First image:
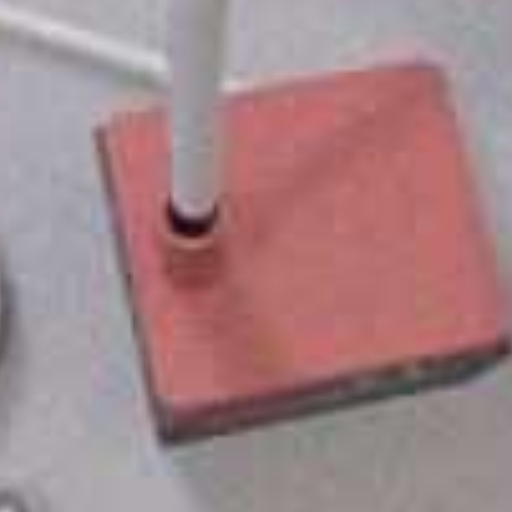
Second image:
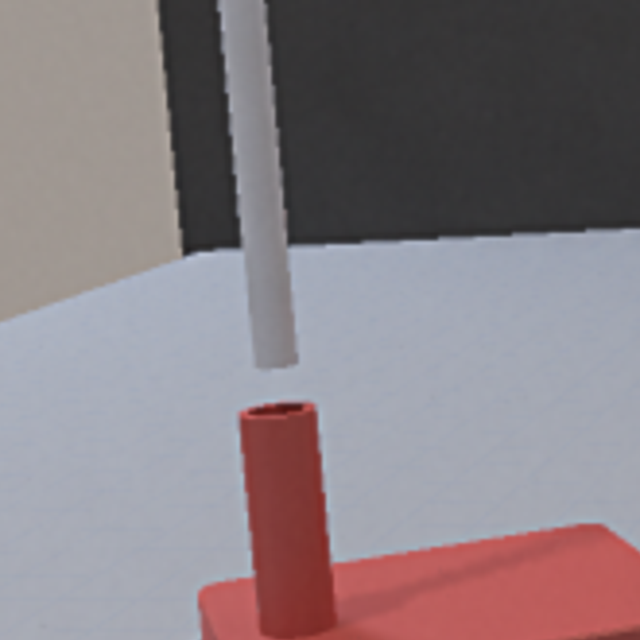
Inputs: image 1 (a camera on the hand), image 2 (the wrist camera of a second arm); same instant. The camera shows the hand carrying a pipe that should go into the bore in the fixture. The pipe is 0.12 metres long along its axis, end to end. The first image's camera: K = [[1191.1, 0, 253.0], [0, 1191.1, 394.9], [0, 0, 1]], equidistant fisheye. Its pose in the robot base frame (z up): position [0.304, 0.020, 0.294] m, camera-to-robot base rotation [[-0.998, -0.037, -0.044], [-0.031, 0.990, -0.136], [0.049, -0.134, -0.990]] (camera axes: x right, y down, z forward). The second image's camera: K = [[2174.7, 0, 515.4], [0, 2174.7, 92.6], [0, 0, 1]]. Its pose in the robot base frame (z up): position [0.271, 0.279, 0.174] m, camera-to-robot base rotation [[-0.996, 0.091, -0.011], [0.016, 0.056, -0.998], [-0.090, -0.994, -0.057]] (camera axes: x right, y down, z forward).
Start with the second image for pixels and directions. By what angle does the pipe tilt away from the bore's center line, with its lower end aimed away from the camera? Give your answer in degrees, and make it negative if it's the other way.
0
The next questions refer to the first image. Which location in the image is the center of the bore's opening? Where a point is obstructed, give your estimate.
x=191, y=213
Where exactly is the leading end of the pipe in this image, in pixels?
x=194, y=198
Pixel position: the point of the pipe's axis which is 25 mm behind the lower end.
x=195, y=143
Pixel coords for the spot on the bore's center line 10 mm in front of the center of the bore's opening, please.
x=191, y=194
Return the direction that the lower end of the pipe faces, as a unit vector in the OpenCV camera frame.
[-0.05, 0.13, 0.99]
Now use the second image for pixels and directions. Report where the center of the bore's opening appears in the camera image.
x=277, y=409
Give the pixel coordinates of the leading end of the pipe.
x=276, y=365
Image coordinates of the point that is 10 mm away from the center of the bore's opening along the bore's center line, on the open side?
x=270, y=341
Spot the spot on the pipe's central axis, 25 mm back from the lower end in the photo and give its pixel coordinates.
x=260, y=193
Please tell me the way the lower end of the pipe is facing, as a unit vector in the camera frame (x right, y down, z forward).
[0.09, 0.99, 0.06]
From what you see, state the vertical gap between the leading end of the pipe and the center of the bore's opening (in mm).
6.4
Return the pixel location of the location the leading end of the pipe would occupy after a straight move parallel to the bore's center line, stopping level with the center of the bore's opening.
x=280, y=408
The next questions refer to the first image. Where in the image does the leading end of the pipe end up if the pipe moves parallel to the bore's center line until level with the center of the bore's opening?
x=194, y=210
